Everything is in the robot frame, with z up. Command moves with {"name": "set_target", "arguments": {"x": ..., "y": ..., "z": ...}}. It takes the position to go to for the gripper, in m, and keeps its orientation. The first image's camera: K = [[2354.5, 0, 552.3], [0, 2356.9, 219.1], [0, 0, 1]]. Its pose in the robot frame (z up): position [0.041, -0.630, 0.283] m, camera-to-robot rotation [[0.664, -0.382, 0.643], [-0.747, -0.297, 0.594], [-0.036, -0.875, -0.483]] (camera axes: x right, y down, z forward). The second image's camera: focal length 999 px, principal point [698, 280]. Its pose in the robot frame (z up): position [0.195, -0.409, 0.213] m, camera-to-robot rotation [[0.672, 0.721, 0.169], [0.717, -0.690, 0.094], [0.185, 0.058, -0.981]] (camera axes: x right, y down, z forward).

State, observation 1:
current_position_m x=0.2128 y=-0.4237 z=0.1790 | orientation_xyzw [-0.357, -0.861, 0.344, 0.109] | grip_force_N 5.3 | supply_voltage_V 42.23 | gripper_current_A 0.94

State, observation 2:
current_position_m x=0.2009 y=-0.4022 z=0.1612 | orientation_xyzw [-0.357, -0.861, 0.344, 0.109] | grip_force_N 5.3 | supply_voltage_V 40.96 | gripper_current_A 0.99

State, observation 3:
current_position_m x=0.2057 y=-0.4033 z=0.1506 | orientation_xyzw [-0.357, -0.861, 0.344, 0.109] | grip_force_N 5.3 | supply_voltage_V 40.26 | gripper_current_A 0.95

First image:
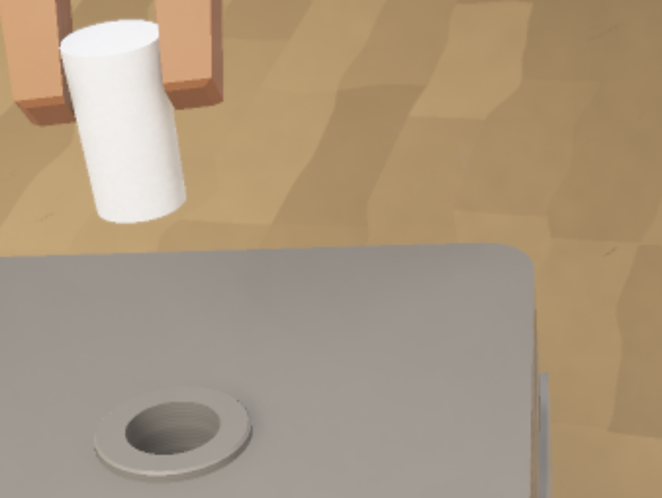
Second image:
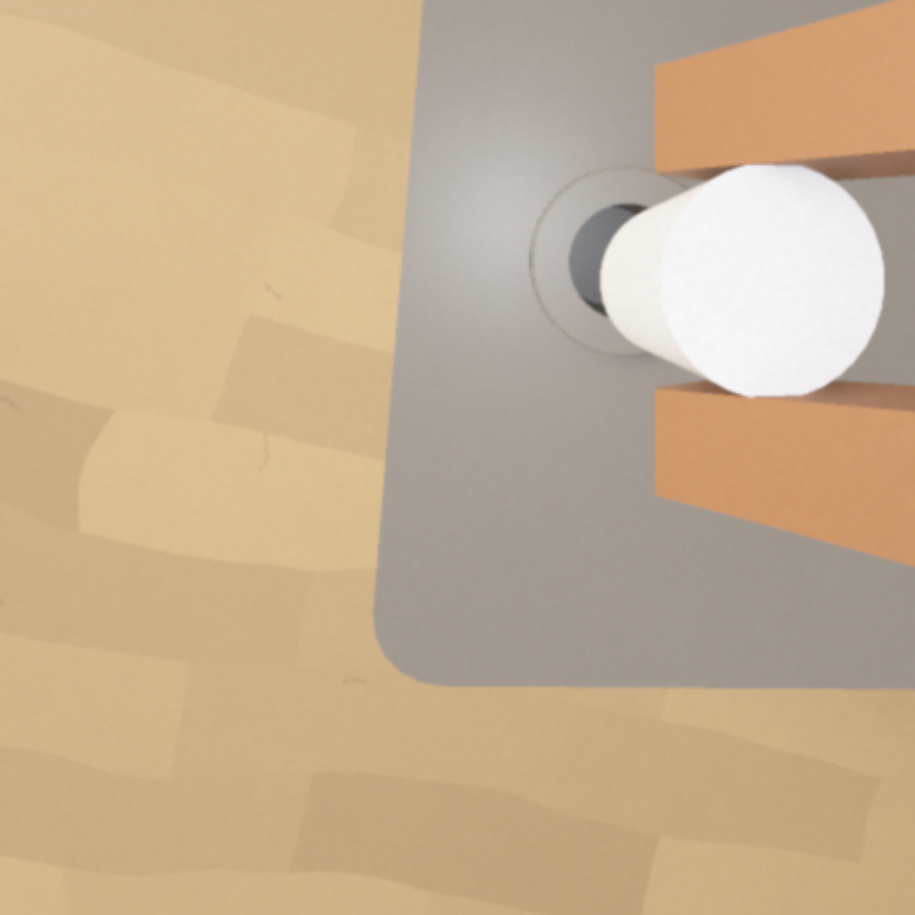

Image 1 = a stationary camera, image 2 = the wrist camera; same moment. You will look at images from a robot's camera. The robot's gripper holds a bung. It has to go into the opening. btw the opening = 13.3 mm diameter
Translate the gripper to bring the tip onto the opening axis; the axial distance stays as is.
{"name": "set_target", "arguments": {"x": 0.2060, "y": -0.4030, "z": 0.1506}}
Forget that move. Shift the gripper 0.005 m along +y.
{"name": "set_target", "arguments": {"x": 0.2057, "y": -0.3983, "z": 0.1506}}
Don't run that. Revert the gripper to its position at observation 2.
{"name": "set_target", "arguments": {"x": 0.2009, "y": -0.4022, "z": 0.1612}}
